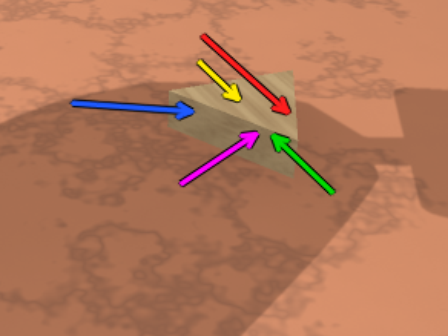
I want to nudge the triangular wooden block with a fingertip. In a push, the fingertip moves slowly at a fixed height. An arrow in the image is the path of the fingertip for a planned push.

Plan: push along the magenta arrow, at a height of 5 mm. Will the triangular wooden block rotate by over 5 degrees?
Yes.
